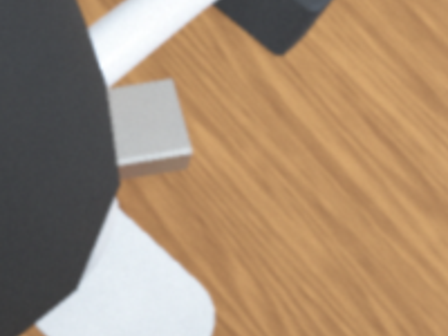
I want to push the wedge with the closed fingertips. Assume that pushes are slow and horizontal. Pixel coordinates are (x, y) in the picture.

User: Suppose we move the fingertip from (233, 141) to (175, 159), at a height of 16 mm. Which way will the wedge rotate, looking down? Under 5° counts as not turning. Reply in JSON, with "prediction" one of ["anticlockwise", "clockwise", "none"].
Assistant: {"prediction": "clockwise"}
